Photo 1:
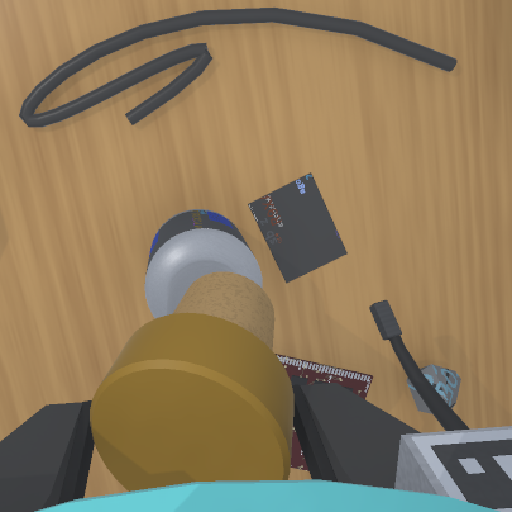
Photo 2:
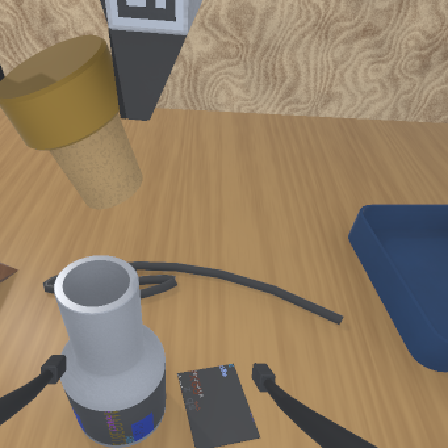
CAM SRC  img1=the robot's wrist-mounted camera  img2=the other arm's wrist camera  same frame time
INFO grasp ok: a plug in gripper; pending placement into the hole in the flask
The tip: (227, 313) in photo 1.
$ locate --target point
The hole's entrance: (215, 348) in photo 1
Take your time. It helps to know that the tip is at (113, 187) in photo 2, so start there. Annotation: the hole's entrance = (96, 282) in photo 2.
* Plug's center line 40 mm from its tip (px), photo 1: (187, 437)
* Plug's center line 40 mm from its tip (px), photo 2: (53, 75)
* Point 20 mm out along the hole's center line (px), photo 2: (88, 241)
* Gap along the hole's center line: 27 mm
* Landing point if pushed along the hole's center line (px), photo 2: (120, 244)
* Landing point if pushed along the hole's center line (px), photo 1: (217, 277)
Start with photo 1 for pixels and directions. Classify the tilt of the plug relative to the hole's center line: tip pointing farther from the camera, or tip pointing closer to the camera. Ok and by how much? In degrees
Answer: Closer, 6°
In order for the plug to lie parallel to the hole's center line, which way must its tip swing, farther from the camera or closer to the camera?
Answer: Farther
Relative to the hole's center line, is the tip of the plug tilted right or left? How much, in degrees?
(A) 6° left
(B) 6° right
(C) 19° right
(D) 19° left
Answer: C
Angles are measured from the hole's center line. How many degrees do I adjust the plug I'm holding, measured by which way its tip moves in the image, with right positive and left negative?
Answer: -19°
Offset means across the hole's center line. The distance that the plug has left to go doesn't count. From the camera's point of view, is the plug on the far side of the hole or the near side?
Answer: The near side
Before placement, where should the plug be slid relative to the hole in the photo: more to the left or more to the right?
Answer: It should be slid more to the left.
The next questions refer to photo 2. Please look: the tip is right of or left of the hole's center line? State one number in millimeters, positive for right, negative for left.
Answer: 12
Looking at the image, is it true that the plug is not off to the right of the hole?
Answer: No
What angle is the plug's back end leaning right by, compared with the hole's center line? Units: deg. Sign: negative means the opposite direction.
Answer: -19
